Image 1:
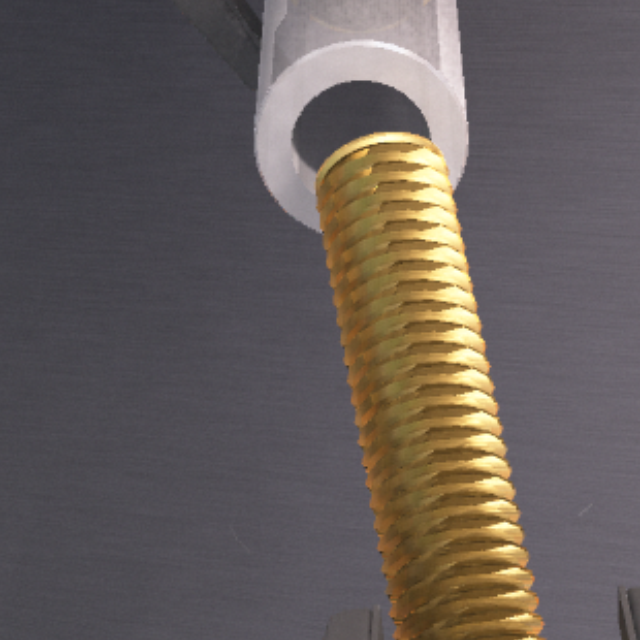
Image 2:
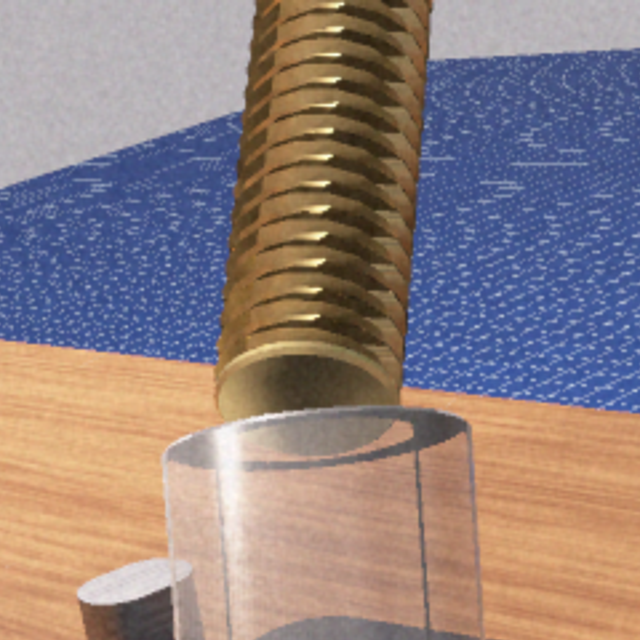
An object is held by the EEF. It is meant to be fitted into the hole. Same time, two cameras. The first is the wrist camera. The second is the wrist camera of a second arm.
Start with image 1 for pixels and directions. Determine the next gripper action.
Swing the object's tail end 9° left and 22° towards the camera, pivoting on its tip. Move the object 2.1 mm left and 1.5 mm towards the camera. Then push it straight in.
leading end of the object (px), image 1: (379, 174)
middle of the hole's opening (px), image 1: (361, 148)
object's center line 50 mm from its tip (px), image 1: (456, 568)
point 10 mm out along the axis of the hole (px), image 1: (361, 196)
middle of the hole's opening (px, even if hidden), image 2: (315, 440)
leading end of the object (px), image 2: (306, 407)
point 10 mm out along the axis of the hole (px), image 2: (306, 315)
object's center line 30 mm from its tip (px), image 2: (334, 108)
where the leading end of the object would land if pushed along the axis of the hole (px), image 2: (308, 447)
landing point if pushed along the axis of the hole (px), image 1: (379, 159)
